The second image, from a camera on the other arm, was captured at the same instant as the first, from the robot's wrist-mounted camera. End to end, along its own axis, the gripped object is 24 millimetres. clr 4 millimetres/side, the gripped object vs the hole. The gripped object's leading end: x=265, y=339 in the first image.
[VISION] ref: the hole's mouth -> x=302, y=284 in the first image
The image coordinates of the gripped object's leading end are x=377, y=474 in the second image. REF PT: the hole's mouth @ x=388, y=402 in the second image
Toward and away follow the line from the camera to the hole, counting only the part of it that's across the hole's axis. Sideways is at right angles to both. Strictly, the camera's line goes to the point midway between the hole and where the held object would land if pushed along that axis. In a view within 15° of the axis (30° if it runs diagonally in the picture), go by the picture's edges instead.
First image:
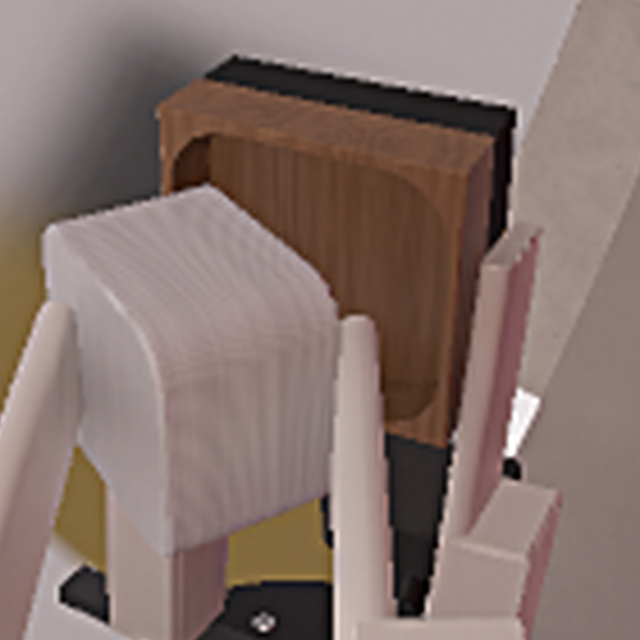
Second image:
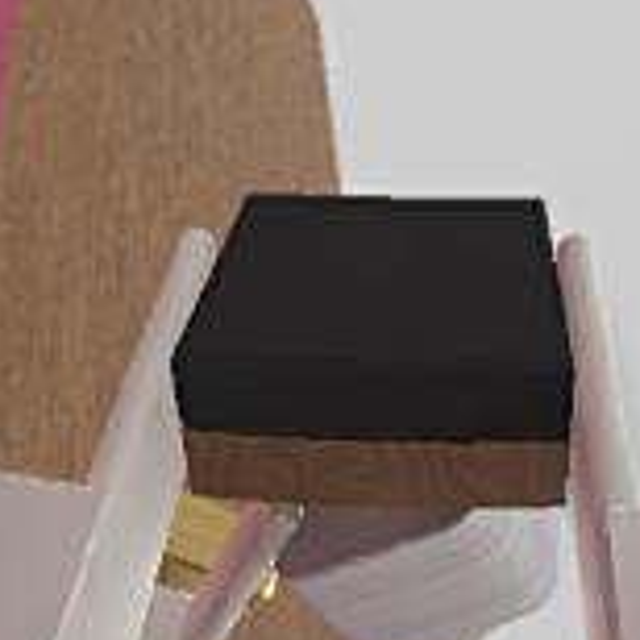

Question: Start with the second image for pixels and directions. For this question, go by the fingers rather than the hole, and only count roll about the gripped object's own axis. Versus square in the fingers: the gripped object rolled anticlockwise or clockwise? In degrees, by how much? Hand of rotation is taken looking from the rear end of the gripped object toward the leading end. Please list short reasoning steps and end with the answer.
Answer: Across its leading end, its midline runs from x=286, y=508 to x=476, y=434
Square in the fingers, that would run from x=286, y=511 to x=475, y=431
So it's rolled about 2° anticlockwise
So: 2° anticlockwise
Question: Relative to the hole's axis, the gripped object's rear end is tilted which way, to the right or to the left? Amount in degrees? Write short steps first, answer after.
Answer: Leading end at x=377, y=474
20 mm back along its center line: x=444, y=548
If it were straight, that would be at x=383, y=559
The difference has a component of 62.2 px to the right
At about 6.1 px/mm, that's 62.2 / 6.1 = 10.2 mm
Its rear end leans asin(10.2 / 20) = 31° that way, so its leading end points to the left
So: 31° right
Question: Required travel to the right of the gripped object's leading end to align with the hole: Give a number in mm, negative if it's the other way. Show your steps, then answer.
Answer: Leading end at x=377, y=474, hole at x=388, y=402
Gap along the axis ≈ 15.4 mm
Pushed straight in, it lands at x=373, y=399
Its miss has a component of 14.2 px to the left
Scale that way ≈ 6.79 px/mm
Offset = 14.2 / 6.79 = 2.1 mm
So: 2.1
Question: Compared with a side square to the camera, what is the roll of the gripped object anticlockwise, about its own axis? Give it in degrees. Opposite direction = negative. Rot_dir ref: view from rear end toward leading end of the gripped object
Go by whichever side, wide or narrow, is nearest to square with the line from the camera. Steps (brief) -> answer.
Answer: Across its leading end, its midline runs from x=286, y=508 to x=476, y=434
Square to the camera, that would run from x=290, y=541 to x=462, y=405
So it's rolled about 30° anticlockwise
So: 30
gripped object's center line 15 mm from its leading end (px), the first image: x=165, y=371
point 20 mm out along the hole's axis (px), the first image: x=234, y=356
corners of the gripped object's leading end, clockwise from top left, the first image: x=200, y=175, x=341, y=290, x=333, y=506, x=207, y=374
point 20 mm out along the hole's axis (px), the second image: x=392, y=498
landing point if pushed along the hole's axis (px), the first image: x=315, y=283
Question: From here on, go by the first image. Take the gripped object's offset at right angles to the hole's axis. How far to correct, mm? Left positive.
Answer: 1.4 mm
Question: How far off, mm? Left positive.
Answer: -1.4 mm
